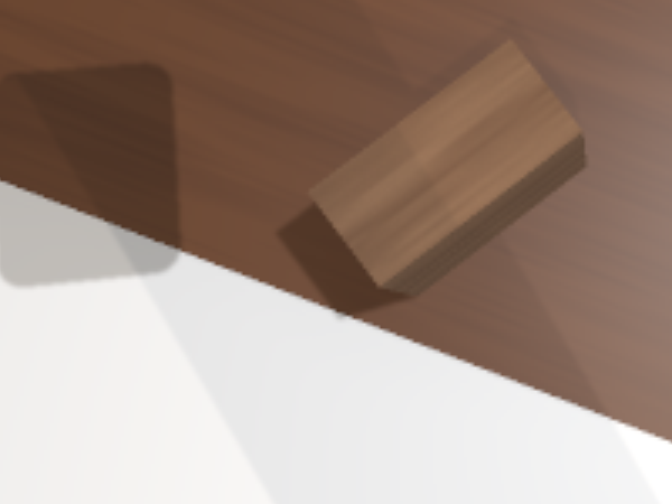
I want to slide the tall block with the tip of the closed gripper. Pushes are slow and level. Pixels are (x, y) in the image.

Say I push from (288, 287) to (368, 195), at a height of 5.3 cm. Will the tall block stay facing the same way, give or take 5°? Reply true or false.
false
